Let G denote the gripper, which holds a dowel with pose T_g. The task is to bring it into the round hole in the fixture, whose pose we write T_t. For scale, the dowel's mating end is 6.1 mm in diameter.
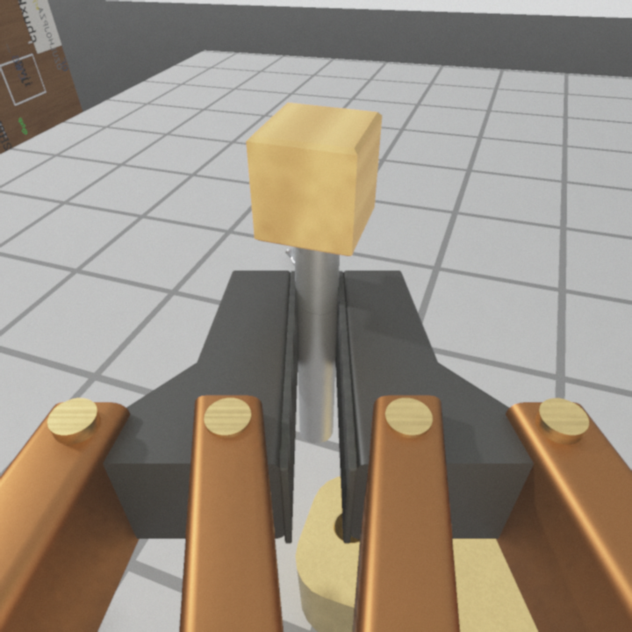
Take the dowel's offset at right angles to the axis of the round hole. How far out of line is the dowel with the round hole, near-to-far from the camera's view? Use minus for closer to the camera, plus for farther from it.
-2.1 mm
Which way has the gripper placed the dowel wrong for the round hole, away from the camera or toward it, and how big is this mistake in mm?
Toward the camera, 2.1 mm.
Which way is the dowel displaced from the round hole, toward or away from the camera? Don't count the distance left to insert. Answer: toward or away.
toward
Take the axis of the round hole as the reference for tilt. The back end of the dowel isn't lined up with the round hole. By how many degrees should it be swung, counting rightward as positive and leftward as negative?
-2°
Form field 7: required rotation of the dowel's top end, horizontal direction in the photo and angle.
Left, 2°
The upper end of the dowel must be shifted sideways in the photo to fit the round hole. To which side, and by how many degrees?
Left, 2°
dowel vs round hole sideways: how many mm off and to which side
6.8 mm, left
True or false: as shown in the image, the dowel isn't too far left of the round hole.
False
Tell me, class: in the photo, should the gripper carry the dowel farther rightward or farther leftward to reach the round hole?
It should carry it farther rightward.
